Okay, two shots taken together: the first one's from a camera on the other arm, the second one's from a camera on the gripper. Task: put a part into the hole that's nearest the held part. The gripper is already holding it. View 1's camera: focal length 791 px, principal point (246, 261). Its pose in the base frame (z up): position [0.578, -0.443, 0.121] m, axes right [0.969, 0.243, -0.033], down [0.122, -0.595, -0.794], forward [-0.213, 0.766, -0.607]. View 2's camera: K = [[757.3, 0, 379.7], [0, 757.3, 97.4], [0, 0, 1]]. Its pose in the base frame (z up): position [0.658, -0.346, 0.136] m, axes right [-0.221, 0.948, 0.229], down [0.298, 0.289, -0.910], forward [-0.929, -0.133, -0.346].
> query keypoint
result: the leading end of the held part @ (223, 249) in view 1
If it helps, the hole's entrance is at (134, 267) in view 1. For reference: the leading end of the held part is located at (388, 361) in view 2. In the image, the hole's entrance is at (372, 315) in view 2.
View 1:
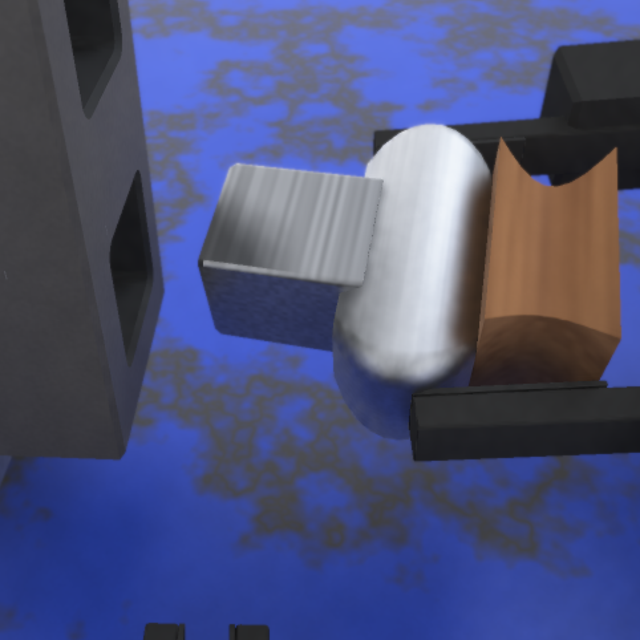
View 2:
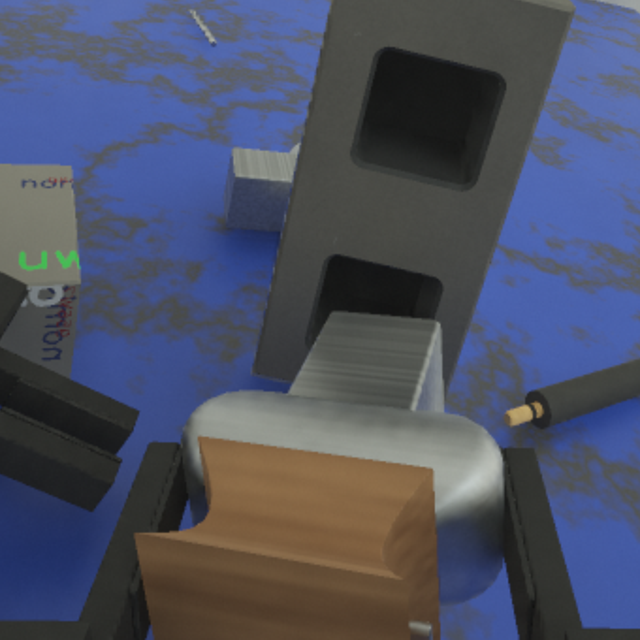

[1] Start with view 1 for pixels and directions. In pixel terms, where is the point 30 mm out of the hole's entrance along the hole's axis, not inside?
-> (330, 270)
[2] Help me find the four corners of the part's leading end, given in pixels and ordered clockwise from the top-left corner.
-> (230, 164), (244, 239), (215, 331), (196, 262)
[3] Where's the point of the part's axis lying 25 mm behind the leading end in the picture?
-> (385, 271)
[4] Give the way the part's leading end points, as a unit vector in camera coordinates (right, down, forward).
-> [-0.96, -0.13, 0.23]
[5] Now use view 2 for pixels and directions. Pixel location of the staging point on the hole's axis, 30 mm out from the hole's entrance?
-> (360, 433)
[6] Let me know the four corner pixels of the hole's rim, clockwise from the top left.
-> (329, 256), (440, 282), (413, 371), (307, 347)
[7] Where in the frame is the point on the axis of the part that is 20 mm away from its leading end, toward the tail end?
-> (357, 442)
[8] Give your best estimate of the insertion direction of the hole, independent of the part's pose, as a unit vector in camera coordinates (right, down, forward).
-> [0.05, -0.34, 0.94]
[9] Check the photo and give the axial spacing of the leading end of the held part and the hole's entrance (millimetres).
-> 13
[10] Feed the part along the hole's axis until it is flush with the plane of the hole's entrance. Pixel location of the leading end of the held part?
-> (391, 314)
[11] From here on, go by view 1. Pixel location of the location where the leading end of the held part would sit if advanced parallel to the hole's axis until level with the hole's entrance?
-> (137, 248)
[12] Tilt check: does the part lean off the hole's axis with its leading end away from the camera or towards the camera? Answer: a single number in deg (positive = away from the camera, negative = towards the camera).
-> 9
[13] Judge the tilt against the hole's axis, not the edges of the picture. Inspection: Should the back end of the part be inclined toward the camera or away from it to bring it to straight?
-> The back end should be inclined 9° away from the camera.
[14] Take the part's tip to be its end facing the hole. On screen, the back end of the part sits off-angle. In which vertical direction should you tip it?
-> Up
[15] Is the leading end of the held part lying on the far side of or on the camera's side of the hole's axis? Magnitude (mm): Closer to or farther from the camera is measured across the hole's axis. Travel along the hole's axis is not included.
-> 2 mm to the far side
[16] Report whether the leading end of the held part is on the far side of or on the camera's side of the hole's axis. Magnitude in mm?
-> 2 mm to the far side
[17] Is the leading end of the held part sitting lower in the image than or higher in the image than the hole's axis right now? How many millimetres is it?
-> 3 mm higher
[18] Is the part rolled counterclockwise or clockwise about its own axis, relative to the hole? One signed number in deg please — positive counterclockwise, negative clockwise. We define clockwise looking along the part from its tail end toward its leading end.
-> 17
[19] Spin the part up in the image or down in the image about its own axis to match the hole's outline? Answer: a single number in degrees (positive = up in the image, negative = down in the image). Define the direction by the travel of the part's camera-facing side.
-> 17
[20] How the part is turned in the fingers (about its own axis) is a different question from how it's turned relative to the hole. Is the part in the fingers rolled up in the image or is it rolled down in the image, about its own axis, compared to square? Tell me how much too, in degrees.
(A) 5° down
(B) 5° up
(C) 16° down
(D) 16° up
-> A
